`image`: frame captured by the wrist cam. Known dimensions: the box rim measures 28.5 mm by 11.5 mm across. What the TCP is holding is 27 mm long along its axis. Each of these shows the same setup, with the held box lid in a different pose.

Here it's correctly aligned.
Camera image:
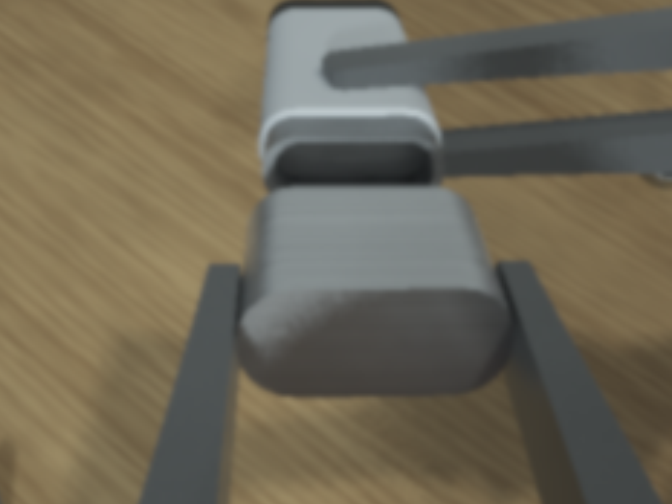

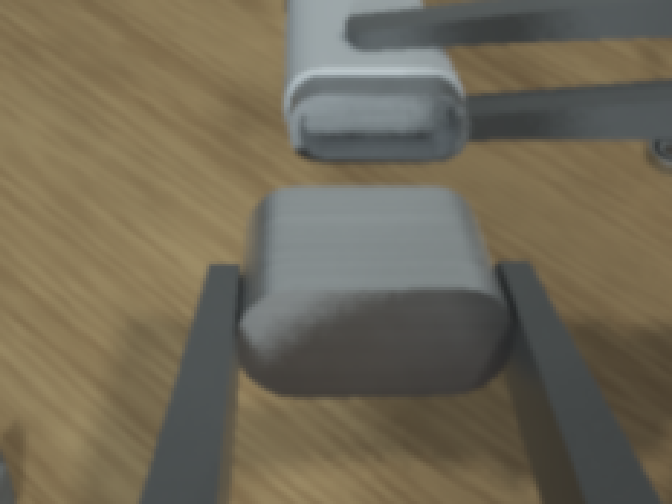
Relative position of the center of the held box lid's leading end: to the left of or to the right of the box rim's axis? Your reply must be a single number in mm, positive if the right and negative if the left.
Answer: -5

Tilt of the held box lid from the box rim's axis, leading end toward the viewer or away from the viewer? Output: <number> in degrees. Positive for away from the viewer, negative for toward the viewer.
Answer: 0

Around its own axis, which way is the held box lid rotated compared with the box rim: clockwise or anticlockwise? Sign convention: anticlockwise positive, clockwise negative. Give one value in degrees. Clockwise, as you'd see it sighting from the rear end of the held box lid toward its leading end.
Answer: 0
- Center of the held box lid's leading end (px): (362, 234)
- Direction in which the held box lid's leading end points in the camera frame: [0.01, -0.40, 0.92]

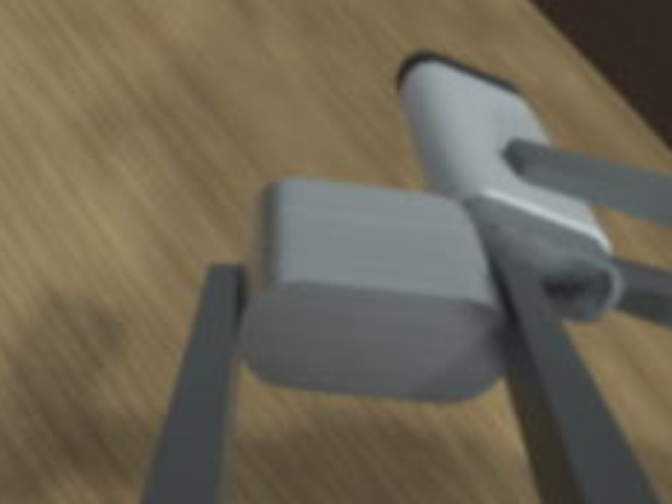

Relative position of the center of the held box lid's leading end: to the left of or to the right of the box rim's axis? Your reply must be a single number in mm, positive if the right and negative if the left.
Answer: -23

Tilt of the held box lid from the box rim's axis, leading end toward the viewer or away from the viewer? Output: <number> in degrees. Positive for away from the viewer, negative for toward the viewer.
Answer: -1

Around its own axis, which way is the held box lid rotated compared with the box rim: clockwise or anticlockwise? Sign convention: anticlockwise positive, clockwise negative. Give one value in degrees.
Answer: 14
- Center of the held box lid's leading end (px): (359, 234)
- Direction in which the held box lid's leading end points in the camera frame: [-0.01, -0.40, 0.92]

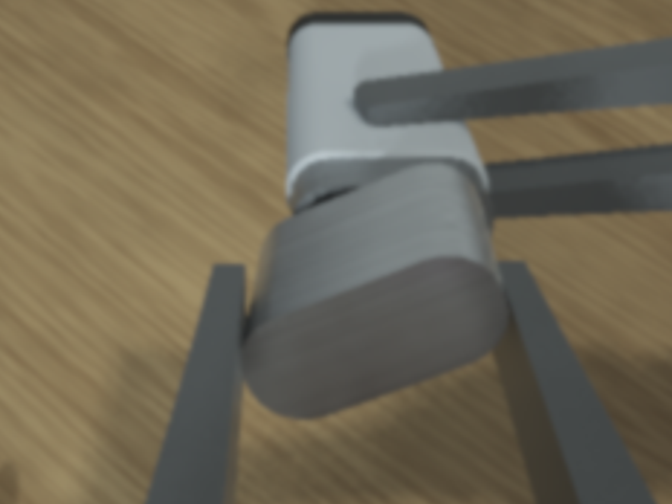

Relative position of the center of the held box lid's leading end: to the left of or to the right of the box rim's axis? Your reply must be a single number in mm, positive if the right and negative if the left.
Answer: -4

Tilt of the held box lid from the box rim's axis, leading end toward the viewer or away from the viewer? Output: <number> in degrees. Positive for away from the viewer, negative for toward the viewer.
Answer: 3

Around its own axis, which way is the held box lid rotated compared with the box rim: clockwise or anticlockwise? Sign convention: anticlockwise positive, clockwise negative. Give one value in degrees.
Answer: 25
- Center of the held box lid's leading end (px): (370, 237)
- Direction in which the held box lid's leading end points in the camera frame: [0.06, -0.37, 0.93]

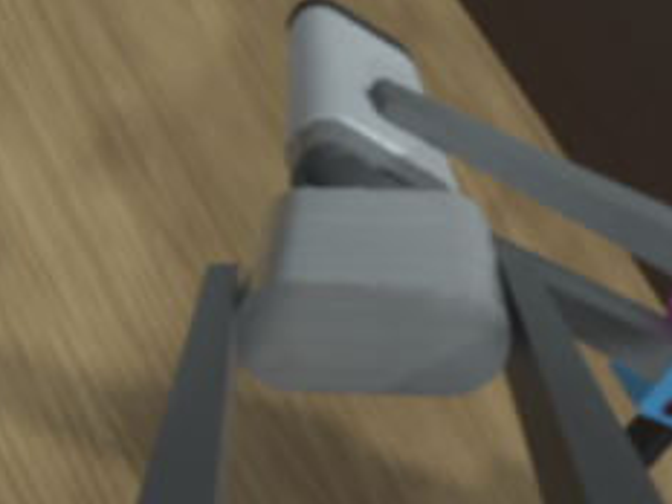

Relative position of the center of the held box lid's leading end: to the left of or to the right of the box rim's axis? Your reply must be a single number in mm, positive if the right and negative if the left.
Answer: -1

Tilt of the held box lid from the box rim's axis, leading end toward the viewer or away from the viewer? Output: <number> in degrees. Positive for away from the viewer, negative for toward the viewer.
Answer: 3

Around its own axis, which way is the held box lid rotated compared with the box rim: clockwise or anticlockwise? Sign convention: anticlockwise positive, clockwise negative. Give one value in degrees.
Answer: 32
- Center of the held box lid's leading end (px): (373, 238)
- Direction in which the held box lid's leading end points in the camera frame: [0.09, -0.36, 0.93]

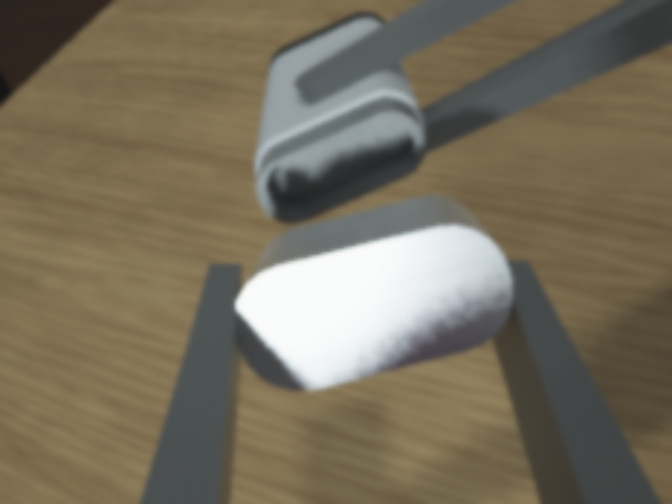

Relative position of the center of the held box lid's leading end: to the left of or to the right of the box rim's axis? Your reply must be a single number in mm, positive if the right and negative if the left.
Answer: 3

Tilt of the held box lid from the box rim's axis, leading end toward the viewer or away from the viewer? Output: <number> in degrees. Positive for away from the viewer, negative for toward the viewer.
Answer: 13

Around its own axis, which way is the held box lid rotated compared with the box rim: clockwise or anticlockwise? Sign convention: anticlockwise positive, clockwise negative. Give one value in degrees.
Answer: -11
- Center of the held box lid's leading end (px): (369, 263)
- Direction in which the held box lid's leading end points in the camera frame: [0.07, -0.10, 0.99]

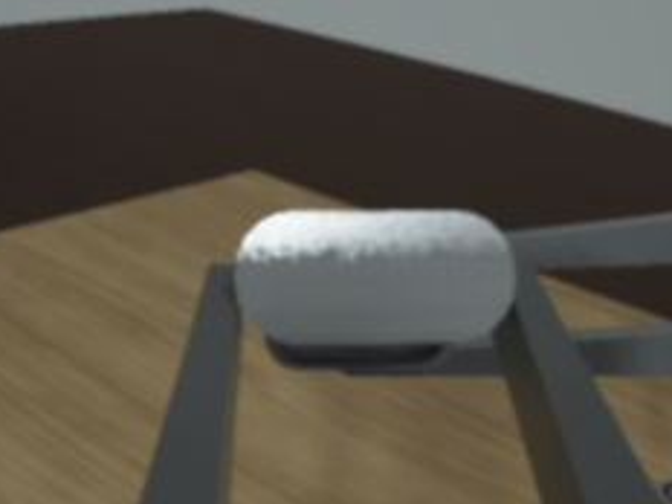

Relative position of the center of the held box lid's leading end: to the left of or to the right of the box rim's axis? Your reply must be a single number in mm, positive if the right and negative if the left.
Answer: -1

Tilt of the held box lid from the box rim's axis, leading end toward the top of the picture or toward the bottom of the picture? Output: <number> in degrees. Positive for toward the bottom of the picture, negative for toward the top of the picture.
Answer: 10

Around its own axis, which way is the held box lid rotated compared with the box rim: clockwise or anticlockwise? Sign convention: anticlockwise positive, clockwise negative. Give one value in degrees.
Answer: 0
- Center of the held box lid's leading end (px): (361, 291)
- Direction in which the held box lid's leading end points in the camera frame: [0.01, 0.18, 0.98]

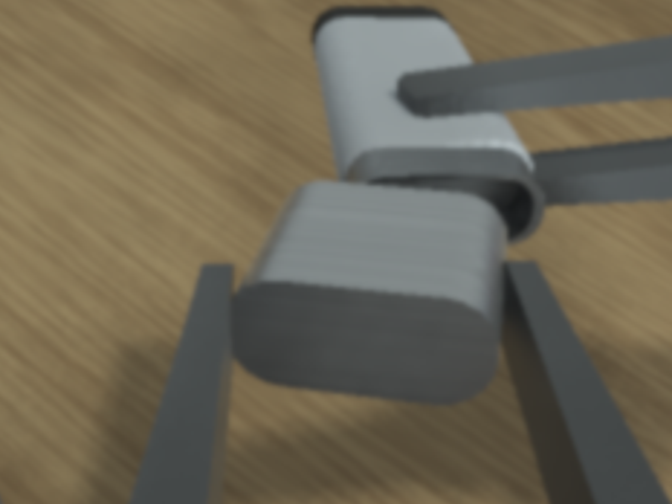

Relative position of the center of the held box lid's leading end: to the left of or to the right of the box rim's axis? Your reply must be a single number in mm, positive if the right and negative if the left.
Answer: -9

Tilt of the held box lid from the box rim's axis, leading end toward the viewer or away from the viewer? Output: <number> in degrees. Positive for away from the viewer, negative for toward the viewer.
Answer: 6

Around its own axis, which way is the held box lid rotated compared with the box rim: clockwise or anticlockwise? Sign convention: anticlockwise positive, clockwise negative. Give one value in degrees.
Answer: 1
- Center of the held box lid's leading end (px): (391, 235)
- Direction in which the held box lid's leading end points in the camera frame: [0.22, -0.39, 0.89]
